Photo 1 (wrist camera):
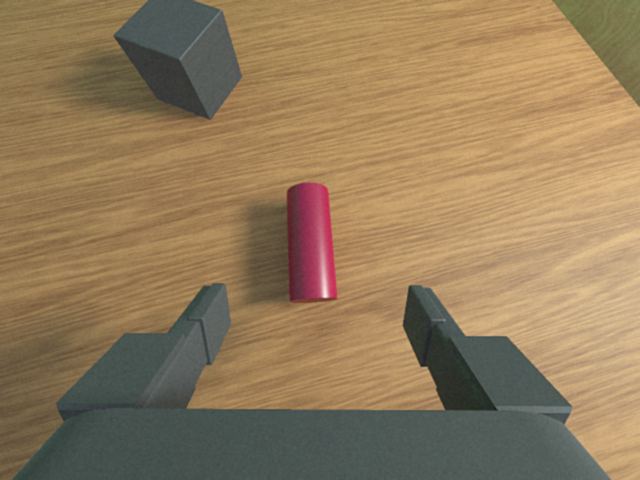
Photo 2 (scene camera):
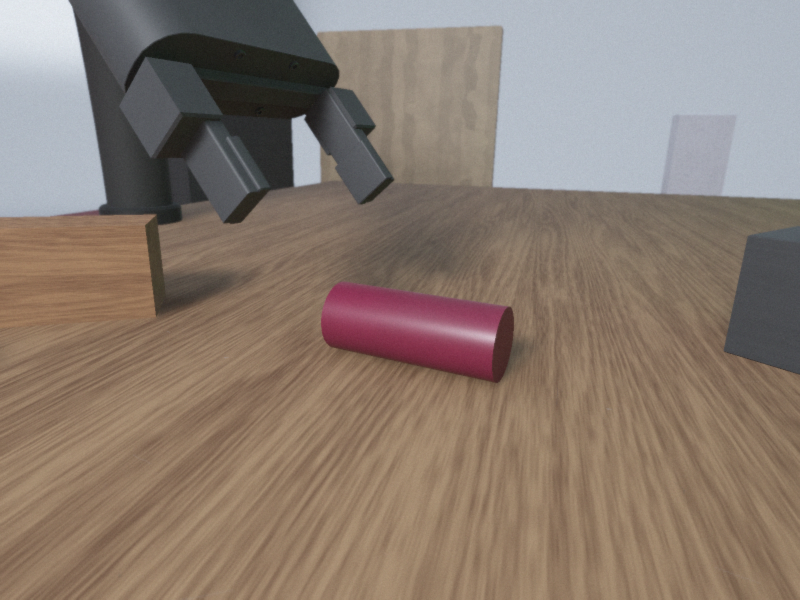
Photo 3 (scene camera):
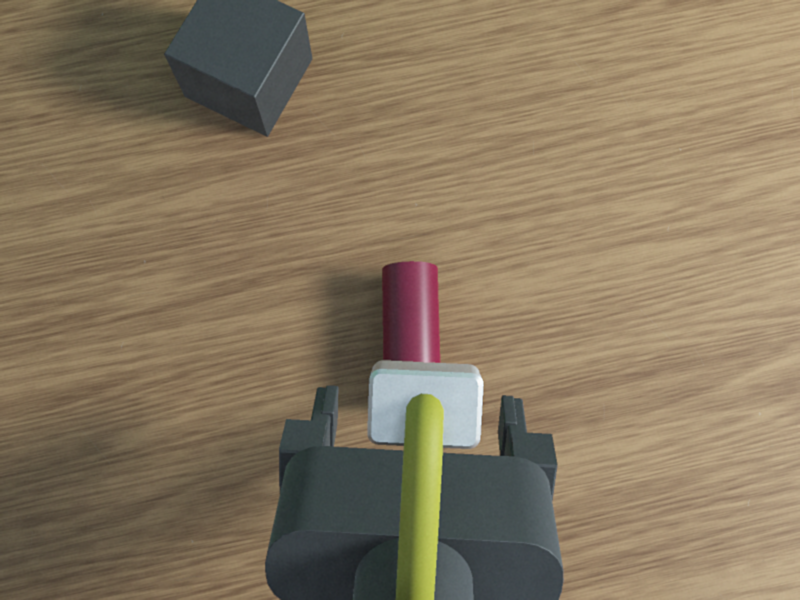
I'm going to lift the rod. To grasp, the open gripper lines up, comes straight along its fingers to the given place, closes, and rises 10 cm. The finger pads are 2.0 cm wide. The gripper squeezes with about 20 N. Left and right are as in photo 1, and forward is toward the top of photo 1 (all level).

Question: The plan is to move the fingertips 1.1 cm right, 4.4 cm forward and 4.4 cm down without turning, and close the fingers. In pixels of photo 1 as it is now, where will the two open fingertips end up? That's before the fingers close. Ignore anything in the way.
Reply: (272, 243) and (393, 244)

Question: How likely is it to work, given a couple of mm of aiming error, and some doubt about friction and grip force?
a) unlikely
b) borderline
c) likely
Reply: b

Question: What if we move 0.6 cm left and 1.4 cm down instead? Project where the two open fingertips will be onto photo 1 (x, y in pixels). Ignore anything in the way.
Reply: (225, 306) and (384, 308)

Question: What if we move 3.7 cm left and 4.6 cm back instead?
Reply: (126, 420) and (327, 422)
